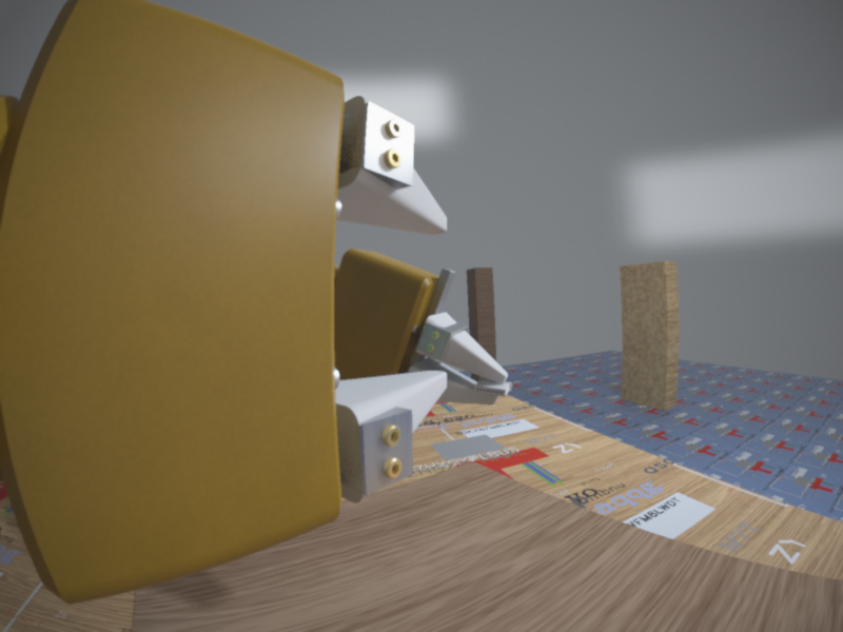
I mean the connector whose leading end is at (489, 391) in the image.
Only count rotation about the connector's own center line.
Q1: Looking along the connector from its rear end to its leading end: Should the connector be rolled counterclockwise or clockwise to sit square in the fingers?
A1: Counterclockwise
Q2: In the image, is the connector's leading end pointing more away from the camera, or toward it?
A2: Toward
